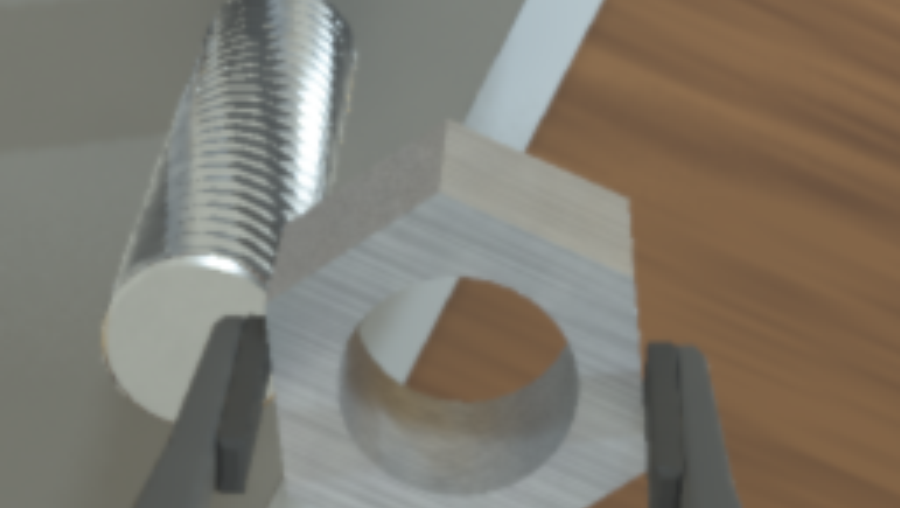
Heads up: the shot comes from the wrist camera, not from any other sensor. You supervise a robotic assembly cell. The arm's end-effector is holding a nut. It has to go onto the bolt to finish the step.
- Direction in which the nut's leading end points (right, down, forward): [-0.01, -0.26, 0.97]
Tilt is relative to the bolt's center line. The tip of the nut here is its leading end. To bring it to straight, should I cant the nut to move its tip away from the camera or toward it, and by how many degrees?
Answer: Tip toward the camera, 2°
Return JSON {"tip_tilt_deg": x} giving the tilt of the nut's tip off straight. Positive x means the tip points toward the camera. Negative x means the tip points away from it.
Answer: {"tip_tilt_deg": -2}
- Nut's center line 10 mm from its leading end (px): (460, 363)
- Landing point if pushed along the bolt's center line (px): (469, 248)
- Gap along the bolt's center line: 8.4 mm
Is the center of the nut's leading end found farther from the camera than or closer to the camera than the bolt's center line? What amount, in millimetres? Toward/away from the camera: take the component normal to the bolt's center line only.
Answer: Closer, 12.6 mm
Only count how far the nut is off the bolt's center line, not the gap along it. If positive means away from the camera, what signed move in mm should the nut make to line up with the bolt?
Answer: +12.6 mm
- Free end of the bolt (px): (197, 345)
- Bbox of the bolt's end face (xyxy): [106, 263, 288, 425]
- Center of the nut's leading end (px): (465, 300)
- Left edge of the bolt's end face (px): (107, 330)
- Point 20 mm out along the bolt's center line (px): (157, 485)
